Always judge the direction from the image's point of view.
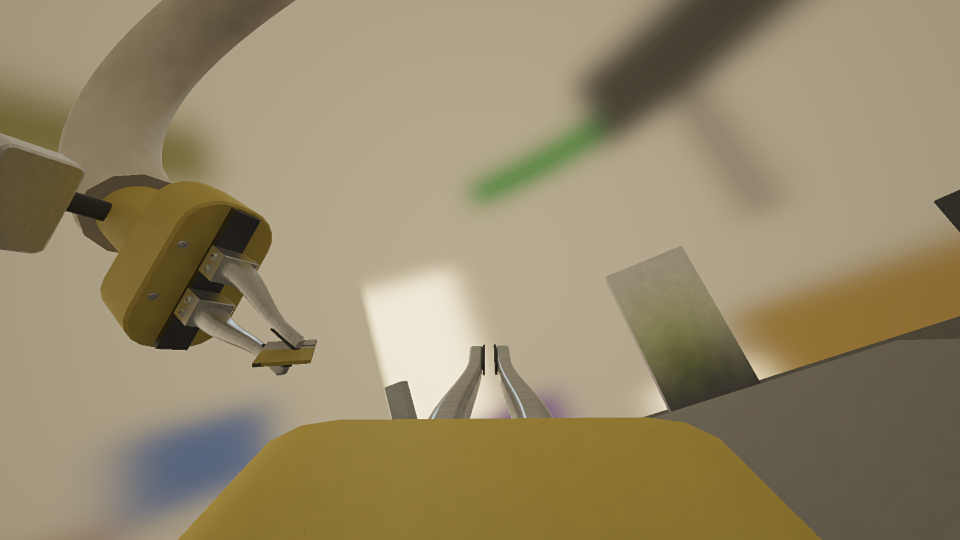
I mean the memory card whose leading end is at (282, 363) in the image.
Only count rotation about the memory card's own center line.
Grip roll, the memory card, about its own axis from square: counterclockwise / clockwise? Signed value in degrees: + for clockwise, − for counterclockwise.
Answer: -27
